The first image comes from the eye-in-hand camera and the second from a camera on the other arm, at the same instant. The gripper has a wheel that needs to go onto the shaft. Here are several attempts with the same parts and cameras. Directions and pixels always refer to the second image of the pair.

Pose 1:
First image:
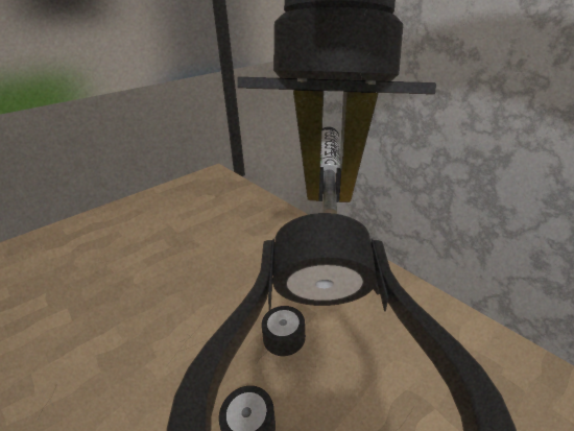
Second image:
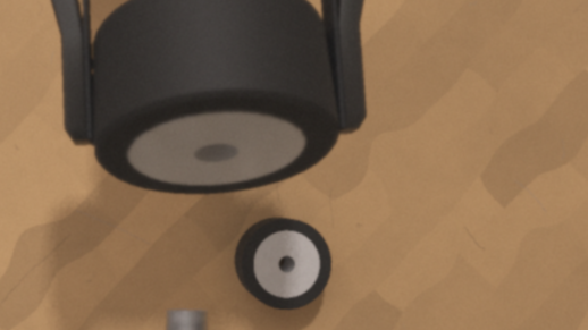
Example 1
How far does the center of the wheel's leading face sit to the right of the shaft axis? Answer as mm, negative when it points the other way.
5

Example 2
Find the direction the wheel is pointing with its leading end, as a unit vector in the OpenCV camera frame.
[0.05, 0.94, -0.35]

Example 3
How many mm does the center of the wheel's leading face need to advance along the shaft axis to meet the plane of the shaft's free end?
27 mm

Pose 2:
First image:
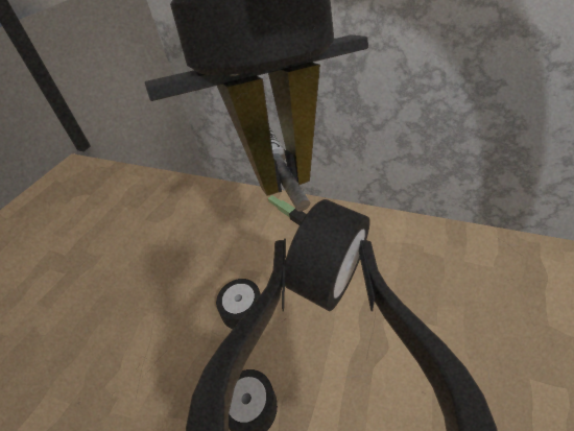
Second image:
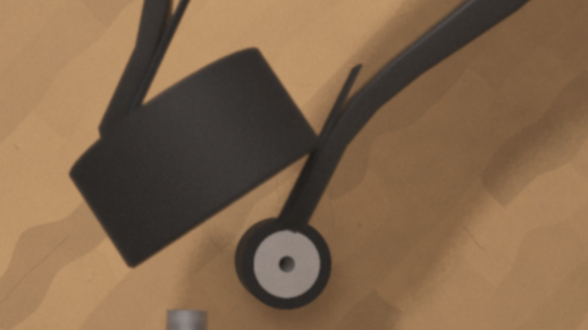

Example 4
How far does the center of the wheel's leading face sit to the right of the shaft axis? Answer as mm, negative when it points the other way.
7

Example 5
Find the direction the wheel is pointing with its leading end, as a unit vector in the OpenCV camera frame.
[0.55, 0.83, -0.06]

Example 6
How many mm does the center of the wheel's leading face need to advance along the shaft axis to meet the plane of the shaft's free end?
19 mm

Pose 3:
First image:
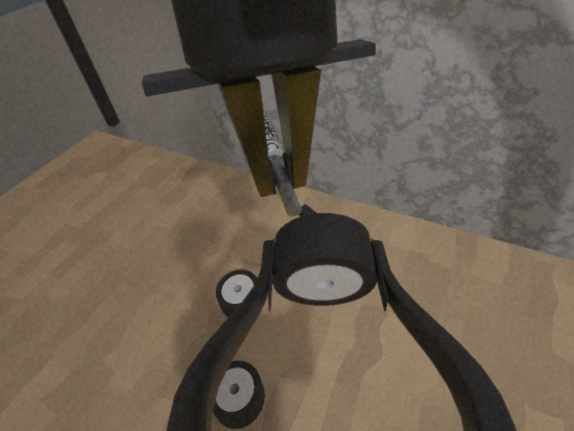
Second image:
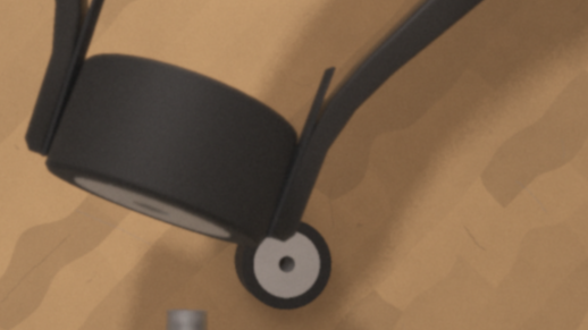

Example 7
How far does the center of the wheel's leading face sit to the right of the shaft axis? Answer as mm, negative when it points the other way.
-7

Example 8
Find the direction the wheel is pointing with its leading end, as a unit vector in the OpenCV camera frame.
[-0.34, 0.93, -0.12]

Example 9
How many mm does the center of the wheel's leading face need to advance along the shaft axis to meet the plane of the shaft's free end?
18 mm
